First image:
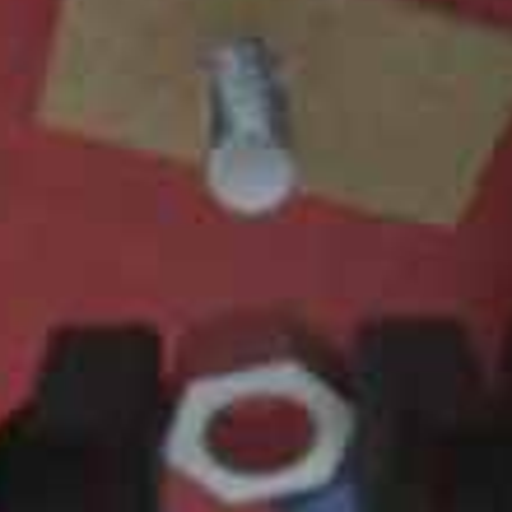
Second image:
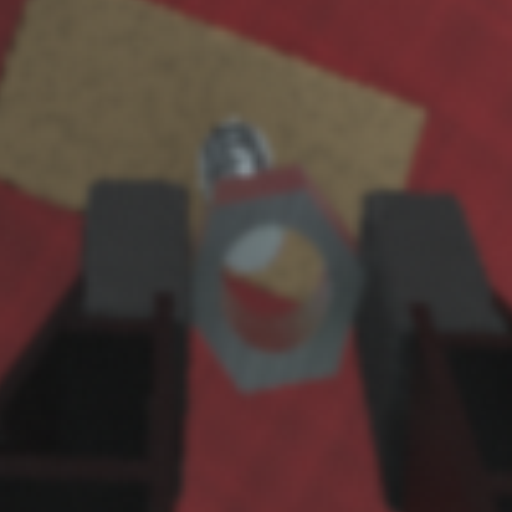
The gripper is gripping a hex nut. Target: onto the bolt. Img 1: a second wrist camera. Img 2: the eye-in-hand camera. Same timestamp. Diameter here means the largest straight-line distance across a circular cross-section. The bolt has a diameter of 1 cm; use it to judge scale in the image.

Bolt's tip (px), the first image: [251, 176]
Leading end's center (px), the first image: [253, 374]
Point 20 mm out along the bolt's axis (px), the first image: [256, 282]
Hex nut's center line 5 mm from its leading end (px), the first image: [257, 409]
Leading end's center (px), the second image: [271, 256]
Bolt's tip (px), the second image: [246, 229]
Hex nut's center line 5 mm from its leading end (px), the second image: [272, 275]
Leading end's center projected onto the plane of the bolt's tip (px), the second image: [252, 168]
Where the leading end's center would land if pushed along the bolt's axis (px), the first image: [247, 228]
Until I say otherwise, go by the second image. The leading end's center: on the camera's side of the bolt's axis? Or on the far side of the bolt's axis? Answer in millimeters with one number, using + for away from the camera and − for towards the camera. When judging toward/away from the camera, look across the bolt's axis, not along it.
-6.4
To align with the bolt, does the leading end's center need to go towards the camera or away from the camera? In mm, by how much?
Away, 6.4 mm
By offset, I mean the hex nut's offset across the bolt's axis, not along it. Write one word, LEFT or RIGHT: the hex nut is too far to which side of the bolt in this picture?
RIGHT
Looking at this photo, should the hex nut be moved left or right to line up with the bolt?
It should be moved left.
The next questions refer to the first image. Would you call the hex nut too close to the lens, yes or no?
No
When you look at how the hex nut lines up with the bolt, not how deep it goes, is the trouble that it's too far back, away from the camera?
Yes
